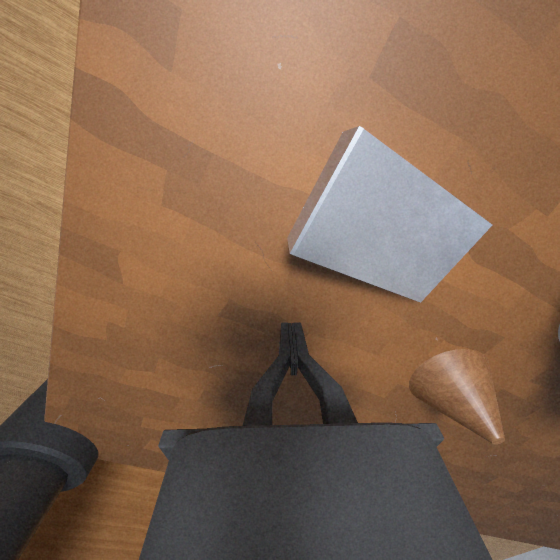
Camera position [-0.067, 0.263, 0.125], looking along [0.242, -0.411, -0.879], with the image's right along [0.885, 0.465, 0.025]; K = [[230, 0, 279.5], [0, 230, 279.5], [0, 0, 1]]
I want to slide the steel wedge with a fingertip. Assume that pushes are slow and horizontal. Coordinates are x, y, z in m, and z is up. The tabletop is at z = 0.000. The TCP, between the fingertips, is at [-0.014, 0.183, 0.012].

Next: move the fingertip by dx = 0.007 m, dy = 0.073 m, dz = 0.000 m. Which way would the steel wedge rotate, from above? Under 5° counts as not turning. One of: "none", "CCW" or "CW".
none

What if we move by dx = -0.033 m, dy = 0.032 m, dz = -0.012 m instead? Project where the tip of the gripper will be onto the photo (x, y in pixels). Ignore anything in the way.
[266, 257]

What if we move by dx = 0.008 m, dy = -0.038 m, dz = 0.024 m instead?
[275, 401]
